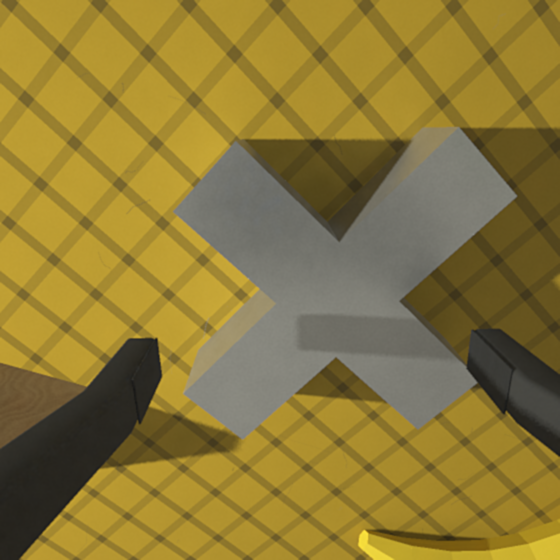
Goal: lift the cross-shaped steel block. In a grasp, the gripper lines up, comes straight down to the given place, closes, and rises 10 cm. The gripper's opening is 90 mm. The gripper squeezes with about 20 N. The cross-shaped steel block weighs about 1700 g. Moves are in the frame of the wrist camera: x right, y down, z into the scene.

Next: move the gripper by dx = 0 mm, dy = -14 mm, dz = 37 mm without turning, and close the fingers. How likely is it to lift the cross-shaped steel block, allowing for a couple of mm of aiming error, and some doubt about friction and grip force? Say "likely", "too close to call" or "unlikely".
likely

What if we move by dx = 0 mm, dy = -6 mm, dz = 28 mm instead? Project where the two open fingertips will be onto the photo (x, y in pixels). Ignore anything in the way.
[181, 327] and [434, 320]

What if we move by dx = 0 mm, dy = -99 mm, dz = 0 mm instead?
[160, 18] and [468, 11]

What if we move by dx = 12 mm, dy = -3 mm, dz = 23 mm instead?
[213, 335] and [475, 328]

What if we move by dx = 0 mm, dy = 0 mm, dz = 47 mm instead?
[192, 336] and [417, 330]

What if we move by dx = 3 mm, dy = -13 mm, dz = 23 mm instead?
[187, 308] and [448, 301]

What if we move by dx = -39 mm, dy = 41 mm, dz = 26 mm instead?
[68, 461] and [325, 454]
